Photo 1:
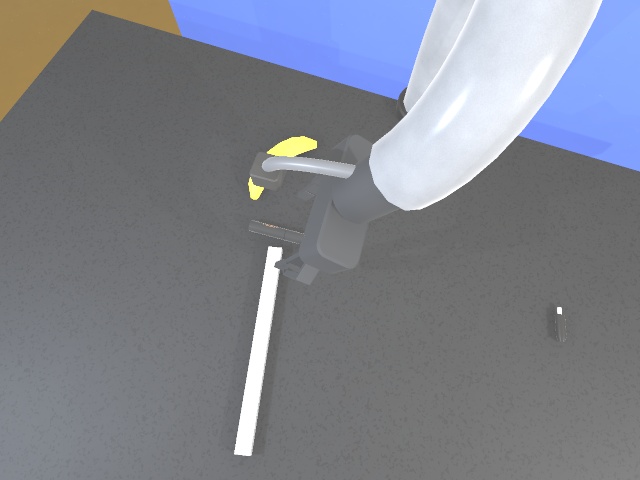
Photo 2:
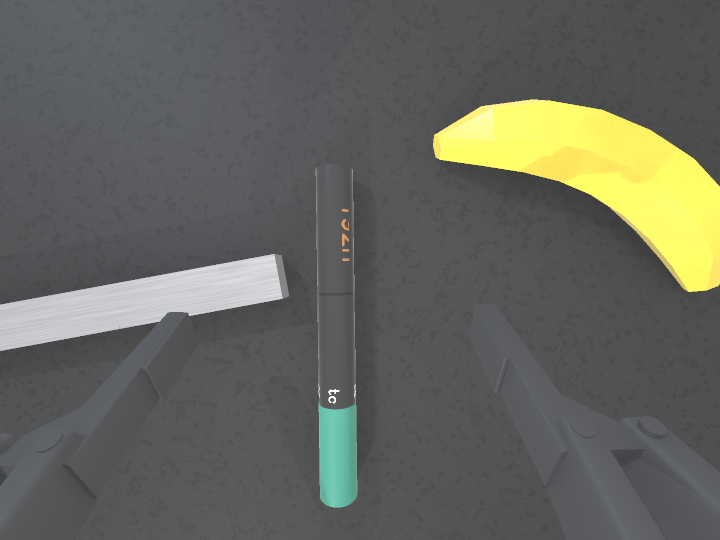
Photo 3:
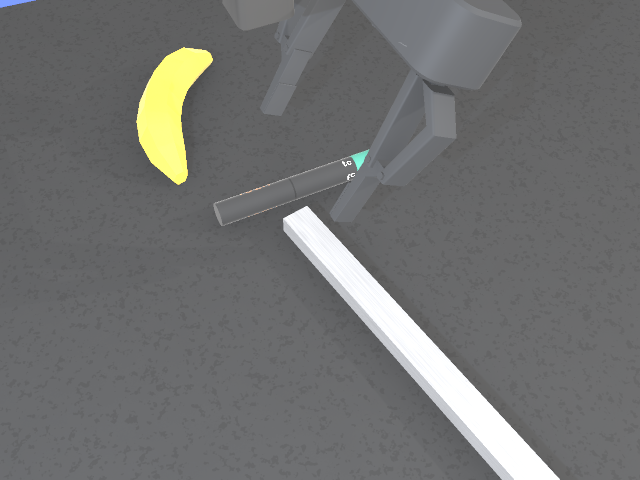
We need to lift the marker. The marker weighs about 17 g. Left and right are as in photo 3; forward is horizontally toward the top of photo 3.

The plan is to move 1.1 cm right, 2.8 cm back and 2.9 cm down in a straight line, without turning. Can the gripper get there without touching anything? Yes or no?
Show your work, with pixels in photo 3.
Path of the gripper's tip: [303, 161] to [320, 222]
Height above the table: 3.0 cm to 0.1 cm
After 2.4 cm, a finger hits the solid steel bar at [355, 258].
Answer: No
